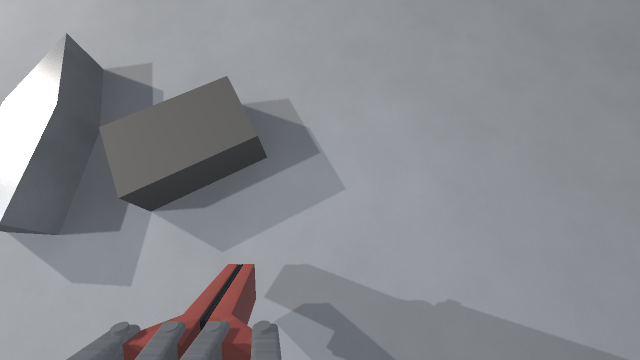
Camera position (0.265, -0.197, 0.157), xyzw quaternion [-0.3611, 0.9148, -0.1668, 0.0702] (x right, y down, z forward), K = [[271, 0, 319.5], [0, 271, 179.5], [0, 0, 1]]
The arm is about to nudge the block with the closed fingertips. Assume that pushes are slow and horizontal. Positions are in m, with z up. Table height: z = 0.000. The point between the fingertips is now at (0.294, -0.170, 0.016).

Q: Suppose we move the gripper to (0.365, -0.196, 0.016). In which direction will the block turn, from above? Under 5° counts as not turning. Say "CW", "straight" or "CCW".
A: straight

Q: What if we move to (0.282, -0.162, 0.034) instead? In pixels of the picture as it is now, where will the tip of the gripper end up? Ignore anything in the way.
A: (233, 320)

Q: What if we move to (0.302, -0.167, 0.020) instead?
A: (223, 276)
